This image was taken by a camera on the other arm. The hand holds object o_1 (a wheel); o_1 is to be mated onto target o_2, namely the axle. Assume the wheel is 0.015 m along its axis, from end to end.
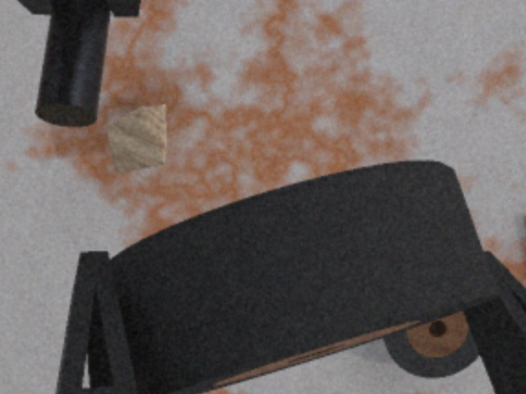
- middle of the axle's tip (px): (66, 115)
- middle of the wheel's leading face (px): (277, 222)
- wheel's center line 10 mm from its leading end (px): (303, 310)
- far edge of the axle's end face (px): (67, 127)
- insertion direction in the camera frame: [0.04, -0.89, 0.45]
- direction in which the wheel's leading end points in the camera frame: [-0.28, -0.91, 0.31]
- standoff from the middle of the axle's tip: 7.8 mm
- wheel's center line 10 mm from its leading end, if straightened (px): (273, 312)
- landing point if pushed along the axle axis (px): (280, 156)
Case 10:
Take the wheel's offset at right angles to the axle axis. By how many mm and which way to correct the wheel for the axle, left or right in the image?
24.0 mm left
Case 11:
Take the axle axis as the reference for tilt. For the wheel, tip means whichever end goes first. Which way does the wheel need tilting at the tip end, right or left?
Right
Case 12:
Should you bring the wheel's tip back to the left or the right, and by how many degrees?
The right, 20°
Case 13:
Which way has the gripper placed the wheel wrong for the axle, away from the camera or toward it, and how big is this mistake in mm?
Away from the camera, 6.8 mm.
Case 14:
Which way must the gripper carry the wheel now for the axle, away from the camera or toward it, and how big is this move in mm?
Toward the camera, 6.8 mm.
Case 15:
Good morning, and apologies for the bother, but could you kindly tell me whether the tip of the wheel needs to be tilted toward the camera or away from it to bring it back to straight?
Away
